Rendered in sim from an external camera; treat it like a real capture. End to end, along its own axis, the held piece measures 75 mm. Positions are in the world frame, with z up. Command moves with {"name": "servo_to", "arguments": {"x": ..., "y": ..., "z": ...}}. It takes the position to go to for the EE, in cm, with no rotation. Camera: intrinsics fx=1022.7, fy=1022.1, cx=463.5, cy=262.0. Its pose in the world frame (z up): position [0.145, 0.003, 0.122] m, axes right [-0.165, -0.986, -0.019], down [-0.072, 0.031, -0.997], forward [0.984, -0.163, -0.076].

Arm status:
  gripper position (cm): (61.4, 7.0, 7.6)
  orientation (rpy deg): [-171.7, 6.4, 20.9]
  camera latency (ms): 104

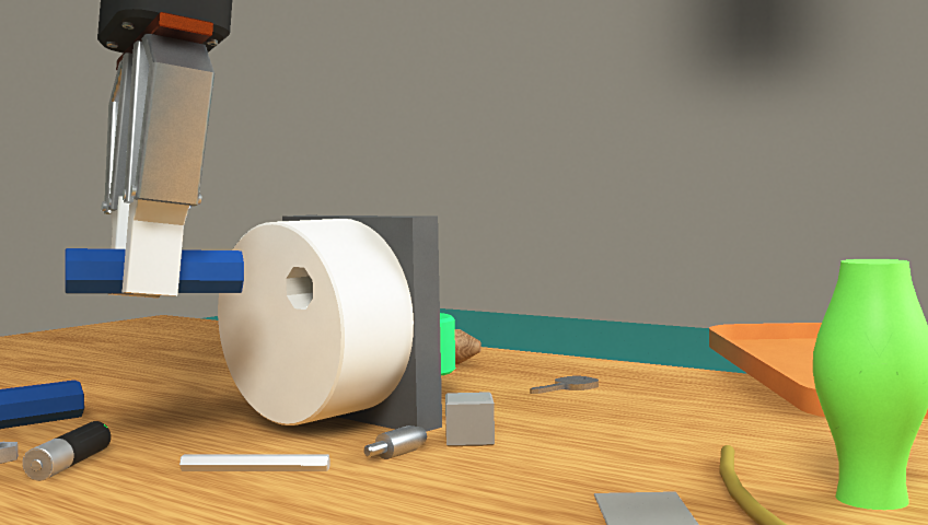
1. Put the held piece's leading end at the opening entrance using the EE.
{"name": "servo_to", "arguments": {"x": 62.4, "y": 4.4, "z": 6.7}}
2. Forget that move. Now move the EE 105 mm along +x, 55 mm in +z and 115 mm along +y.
{"name": "servo_to", "arguments": {"x": 71.9, "y": 18.5, "z": 13.1}}
